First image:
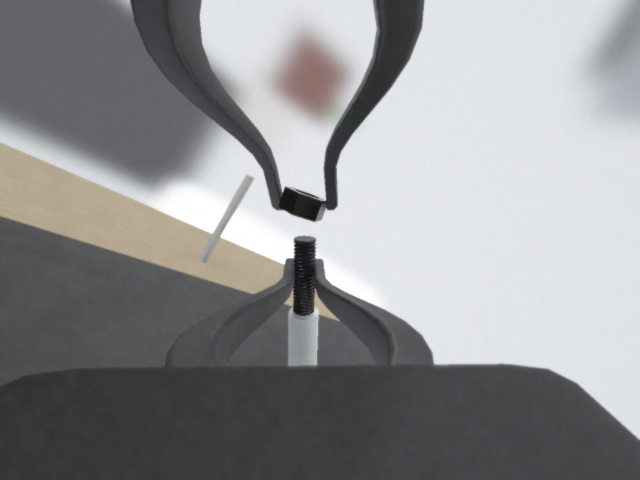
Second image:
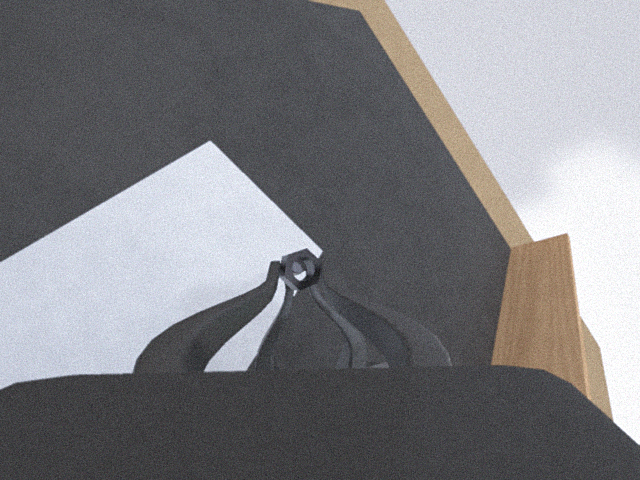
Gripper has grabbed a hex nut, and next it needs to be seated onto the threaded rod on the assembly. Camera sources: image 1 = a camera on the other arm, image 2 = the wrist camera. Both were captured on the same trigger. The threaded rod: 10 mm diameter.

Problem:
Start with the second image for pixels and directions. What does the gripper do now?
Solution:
Tilt the hex nut's back end 18° left and 3° down in the image, pivoting on its leading end. Shift the hex nut 1.5 mm right and 3.0 mm up in the image. Then guide it straight on.
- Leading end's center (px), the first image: [300, 214]
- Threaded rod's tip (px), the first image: [304, 238]
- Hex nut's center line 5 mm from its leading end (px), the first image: [304, 202]
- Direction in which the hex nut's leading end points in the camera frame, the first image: [-0.34, 0.91, 0.22]
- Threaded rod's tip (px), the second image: [298, 263]
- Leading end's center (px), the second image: [296, 269]
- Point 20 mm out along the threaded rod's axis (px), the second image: [301, 262]
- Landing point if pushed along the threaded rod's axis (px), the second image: [295, 269]
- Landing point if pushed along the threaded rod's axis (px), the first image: [300, 239]
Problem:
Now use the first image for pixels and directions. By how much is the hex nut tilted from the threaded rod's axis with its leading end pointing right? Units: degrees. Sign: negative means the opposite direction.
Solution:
-18
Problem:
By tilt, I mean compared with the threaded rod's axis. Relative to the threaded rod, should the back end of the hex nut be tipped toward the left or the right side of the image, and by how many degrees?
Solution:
Toward the left side, 18 degrees
